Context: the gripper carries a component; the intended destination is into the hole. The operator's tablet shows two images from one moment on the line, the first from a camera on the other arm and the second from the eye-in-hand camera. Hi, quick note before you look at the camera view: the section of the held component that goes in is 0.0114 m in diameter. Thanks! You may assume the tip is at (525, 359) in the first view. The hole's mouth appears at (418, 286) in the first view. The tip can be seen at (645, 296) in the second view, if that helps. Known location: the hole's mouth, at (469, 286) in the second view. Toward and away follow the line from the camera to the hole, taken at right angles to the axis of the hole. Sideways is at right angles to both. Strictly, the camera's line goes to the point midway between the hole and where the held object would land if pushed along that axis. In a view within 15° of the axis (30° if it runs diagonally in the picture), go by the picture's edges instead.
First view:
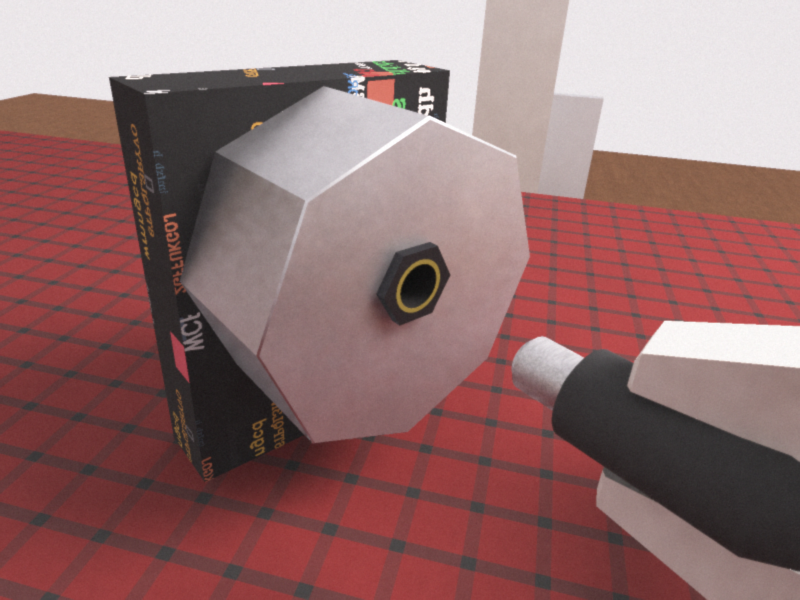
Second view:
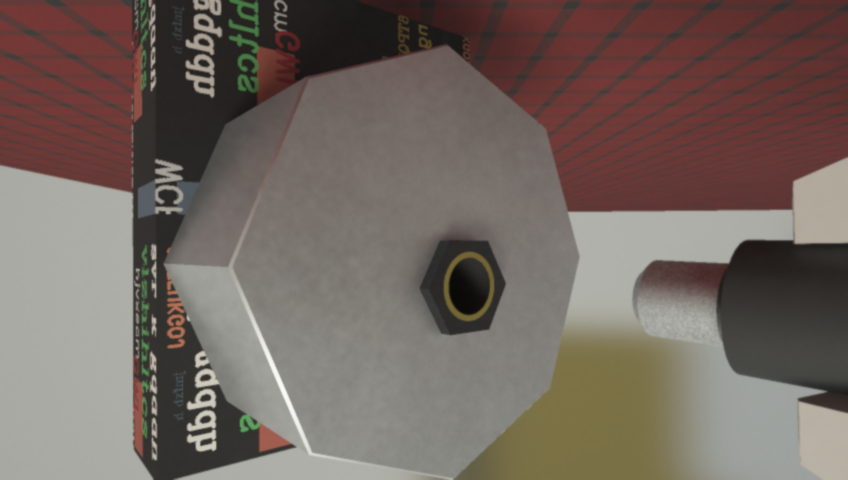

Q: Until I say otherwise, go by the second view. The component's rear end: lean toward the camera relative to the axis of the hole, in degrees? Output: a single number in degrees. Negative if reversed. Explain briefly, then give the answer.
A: Tip at (645, 296)
20 mm back along its center line: (800, 312)
If it were straight, that would be at (798, 306)
The difference has a component of 2.2 px away from the camera
At about 2.69 px/mm, that's 2.2 / 2.69 = 0.8 mm
Its rear end leans asin(0.8 / 20) = 2° that way, so its tip points toward the camera
Answer: -2
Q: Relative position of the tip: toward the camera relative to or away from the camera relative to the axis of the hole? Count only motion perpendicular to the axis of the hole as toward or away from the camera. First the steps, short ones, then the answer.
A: The second view: tip at (645, 296), hole at (469, 286)
The first view: tip at (525, 359), hole at (418, 286)
Let g be the gap along the axis, d the offset away from the second view's camera, and s the offset downward in the second view
s ≈ -0.2 mm
In the second view it looks 26.9 mm out along the axis: 0.69 g + 0.72 d = 26.9
In the first view it looks 25.6 mm out along the axis: 0.76 g - 0.55 d - 0.34 s = 25.6
Solving: g = 35.8 mm, d = 3.1 mm
Answer: away
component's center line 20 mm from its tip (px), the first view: (613, 410)
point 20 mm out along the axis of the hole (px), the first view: (478, 321)
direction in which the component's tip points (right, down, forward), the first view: [-0.60, -0.37, 0.71]
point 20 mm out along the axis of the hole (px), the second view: (549, 291)
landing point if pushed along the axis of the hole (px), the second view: (480, 285)
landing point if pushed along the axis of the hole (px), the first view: (408, 289)
